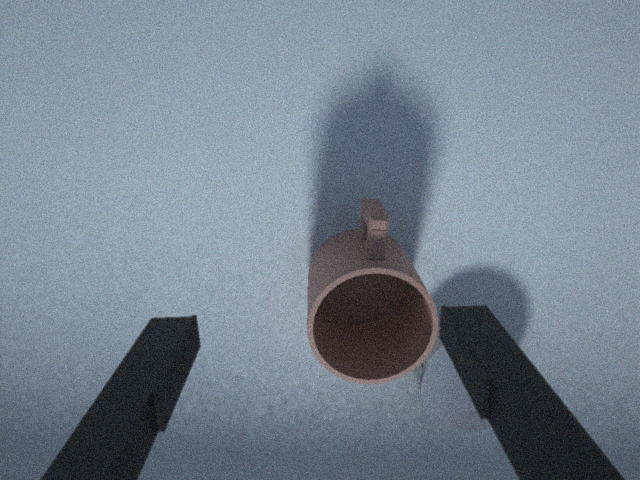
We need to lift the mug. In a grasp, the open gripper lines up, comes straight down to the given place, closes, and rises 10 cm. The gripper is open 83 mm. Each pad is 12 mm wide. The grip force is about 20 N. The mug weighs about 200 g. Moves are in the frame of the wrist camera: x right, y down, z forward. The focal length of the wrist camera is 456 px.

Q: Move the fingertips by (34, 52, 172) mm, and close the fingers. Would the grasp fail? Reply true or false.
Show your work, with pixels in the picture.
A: Open fingertips: (309, 355) and (424, 351)
Their height above the table: 41 mm
Way in: clear.
The fingers overlap it by 37 mm from their tips.
They meet a corner or a slope.
That's too steep for friction to hold.
Answer: true

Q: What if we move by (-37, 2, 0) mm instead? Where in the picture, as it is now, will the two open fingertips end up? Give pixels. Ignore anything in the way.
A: (91, 334) and (332, 325)

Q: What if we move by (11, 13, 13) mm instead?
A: (236, 359) and (459, 350)

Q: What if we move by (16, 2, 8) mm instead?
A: (247, 333) and (477, 324)

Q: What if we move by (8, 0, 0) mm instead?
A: (222, 330) and (463, 321)

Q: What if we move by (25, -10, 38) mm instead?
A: (281, 289) and (475, 282)

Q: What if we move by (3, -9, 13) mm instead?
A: (215, 300) and (437, 292)

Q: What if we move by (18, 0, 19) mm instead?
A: (257, 320) and (472, 312)

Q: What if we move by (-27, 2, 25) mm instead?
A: (149, 322) and (357, 314)
